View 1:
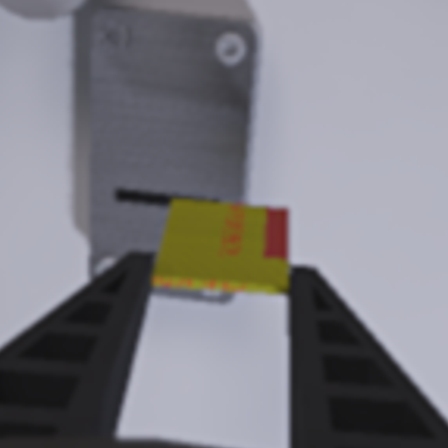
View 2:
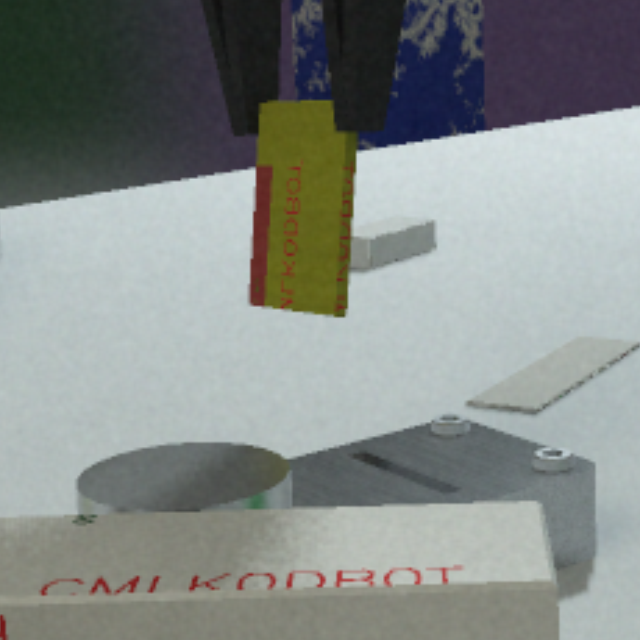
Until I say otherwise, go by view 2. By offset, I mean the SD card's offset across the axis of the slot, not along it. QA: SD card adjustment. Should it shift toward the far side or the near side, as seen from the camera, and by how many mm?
Near side, 10.7 mm

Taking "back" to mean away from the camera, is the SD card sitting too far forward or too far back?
too far back

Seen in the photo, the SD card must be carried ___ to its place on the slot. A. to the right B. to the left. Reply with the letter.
A

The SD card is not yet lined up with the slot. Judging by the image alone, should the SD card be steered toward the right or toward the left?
Toward the right

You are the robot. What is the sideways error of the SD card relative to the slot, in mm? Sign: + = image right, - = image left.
-15.2 mm

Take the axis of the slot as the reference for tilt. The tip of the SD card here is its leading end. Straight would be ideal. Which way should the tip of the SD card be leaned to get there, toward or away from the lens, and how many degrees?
Away from the lens, 10°

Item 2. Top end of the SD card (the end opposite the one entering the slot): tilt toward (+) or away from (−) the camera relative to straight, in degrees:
-10°

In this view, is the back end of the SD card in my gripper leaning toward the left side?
No
